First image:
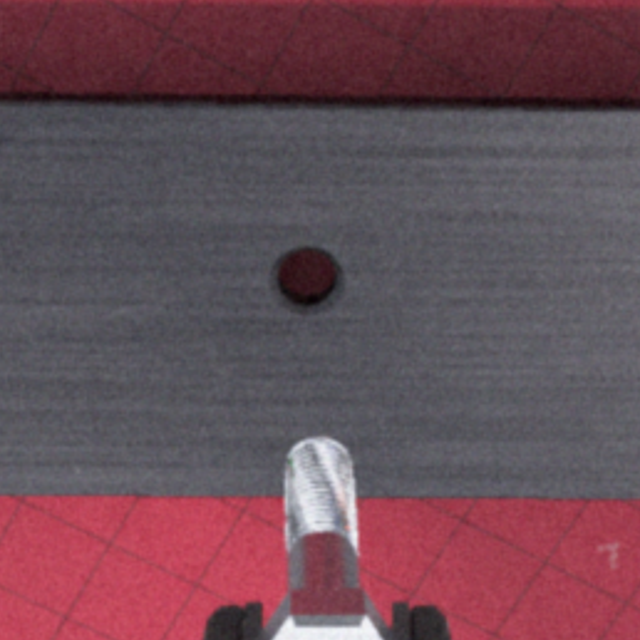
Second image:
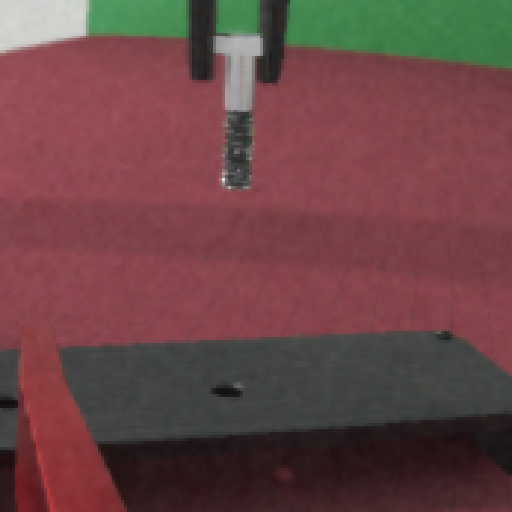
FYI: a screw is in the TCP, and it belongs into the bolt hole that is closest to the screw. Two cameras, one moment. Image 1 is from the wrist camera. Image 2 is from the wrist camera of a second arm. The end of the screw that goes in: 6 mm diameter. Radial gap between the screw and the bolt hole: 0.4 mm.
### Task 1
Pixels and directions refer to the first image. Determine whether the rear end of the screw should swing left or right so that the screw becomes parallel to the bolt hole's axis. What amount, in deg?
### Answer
Left, 1°
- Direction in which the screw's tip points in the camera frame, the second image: [0.01, 0.93, 0.36]
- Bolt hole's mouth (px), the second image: (227, 388)
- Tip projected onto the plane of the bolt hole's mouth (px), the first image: (316, 281)
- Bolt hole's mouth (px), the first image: (306, 281)
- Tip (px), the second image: (236, 188)
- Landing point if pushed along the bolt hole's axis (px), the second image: (222, 388)

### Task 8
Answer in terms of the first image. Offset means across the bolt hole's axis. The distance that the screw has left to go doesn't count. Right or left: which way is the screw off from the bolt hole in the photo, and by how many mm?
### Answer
Right, 1 mm

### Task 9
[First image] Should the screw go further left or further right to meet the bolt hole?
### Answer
left
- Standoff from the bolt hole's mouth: 44 mm
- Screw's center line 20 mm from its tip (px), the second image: (239, 89)
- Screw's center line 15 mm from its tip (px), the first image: (322, 554)
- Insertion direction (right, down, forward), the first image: [-0.01, -0.34, 0.94]
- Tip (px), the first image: (318, 464)

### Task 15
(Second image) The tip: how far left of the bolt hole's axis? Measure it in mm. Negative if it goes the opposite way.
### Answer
1
